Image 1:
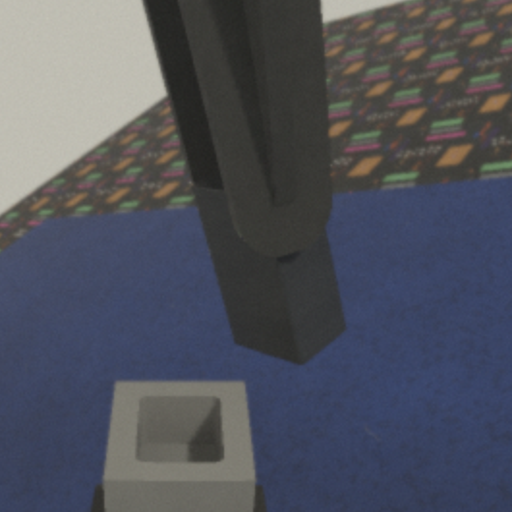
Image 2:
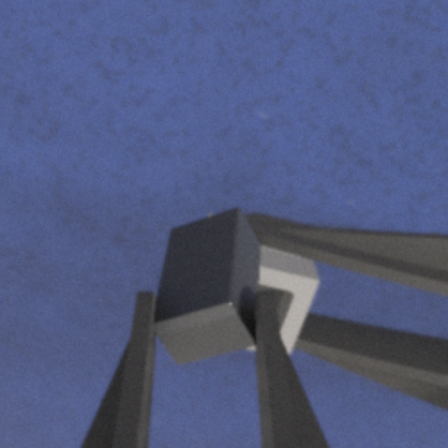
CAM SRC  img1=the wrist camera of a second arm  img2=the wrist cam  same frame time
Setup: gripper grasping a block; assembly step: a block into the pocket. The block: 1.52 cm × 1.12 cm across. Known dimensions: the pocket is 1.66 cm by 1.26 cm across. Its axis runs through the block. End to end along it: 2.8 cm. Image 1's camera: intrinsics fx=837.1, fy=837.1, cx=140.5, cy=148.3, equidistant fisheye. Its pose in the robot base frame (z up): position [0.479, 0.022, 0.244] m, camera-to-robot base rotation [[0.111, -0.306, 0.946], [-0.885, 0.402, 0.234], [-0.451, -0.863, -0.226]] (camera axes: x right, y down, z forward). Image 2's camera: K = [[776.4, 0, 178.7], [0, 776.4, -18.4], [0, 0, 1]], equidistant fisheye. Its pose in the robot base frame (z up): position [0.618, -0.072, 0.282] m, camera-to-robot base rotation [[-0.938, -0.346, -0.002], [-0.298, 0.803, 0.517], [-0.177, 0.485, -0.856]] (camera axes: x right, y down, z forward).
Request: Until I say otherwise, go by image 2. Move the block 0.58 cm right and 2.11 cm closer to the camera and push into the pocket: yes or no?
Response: No. That move goes the wrong way. Tilt the block's rear end 6.5 deg right and 13.6 deg closer to the camera, pivoting on its leading end. Roll it 41.3 deg clockwise, as seen from its rear end. Move the block 0.58 cm right and 2.11 cm farther from the camera. Then guide it straight in.

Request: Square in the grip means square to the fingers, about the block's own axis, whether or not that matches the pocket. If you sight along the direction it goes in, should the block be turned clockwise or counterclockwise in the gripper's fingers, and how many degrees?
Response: Clockwise, 25.2 degrees

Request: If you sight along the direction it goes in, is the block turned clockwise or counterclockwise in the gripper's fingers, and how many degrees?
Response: Counterclockwise, 25.2 degrees

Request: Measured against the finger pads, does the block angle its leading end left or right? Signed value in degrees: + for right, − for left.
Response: 5.1
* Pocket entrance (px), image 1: [179, 427]
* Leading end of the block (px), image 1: [290, 337]
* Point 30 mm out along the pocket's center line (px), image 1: [181, 244]
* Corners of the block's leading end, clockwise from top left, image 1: [232, 344], [279, 310], [348, 329], [302, 367]
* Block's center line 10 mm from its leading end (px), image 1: [277, 282]
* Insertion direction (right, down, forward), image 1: [0.01, 0.95, 0.31]
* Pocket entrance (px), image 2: [250, 308]
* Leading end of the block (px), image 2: [215, 238]
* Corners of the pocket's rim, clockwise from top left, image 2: [222, 274], [295, 292], [277, 339], [205, 322]
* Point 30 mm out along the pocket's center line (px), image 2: [259, 383]
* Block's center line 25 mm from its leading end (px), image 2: [204, 324]
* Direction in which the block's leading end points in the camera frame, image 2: [0.12, -0.32, 0.94]
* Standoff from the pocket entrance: 0.77 cm
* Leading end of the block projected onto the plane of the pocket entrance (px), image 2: [215, 223]
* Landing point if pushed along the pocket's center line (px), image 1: [286, 377]
